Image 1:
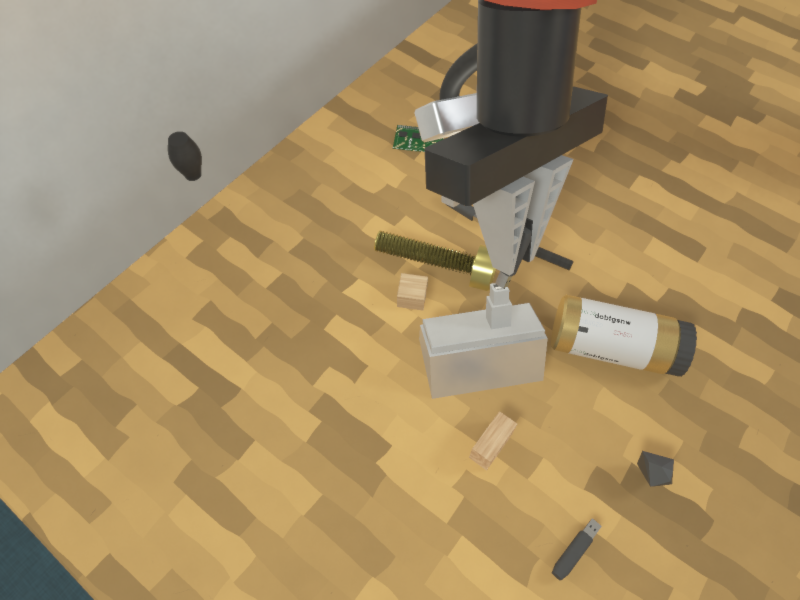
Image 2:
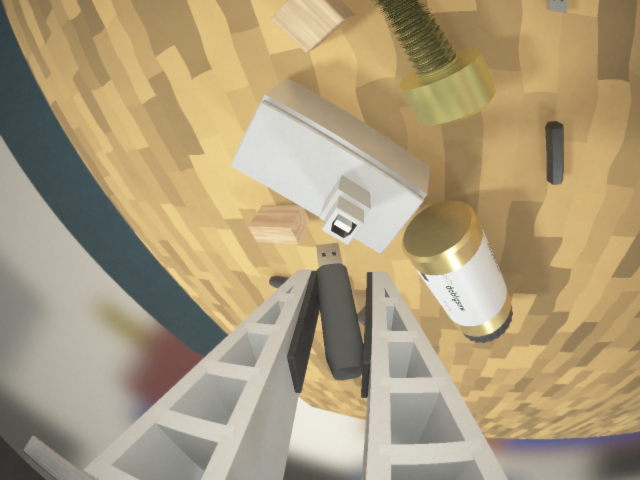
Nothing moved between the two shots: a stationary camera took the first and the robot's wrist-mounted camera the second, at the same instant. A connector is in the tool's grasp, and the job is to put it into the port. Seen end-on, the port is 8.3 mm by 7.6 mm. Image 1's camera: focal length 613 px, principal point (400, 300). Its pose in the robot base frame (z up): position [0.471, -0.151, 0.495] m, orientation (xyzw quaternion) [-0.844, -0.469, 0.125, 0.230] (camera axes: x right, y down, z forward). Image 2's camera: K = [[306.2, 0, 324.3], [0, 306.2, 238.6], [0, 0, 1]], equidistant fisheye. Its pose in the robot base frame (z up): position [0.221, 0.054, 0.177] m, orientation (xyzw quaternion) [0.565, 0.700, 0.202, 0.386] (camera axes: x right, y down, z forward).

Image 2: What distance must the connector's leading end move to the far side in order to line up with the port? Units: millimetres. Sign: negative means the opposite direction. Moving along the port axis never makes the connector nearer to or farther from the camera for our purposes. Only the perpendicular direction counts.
-7.1

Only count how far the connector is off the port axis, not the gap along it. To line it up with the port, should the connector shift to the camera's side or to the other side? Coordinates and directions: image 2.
the camera's side
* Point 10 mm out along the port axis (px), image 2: (340, 239)
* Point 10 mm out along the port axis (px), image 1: (499, 275)
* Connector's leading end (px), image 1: (501, 284)

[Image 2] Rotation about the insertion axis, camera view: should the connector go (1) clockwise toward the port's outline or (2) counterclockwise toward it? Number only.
1

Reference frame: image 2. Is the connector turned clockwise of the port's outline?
No.
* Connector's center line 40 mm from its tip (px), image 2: (343, 347)
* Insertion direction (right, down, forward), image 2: [0.12, -0.46, 0.88]
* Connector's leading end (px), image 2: (327, 250)
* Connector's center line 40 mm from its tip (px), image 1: (521, 240)
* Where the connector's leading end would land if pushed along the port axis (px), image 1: (501, 292)
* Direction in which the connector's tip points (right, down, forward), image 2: [-0.10, -0.64, 0.76]
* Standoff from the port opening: 7.1 mm

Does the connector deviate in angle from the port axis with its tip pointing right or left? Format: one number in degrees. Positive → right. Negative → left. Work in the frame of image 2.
-14.5

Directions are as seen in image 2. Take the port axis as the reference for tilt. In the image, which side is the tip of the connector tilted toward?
Left

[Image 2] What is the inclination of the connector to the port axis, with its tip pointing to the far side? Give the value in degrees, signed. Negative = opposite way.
-10.3

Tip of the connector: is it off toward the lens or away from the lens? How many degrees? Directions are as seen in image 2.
Toward the lens, 10.3°
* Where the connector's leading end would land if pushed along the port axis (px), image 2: (329, 241)
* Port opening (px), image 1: (499, 286)
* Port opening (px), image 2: (342, 227)
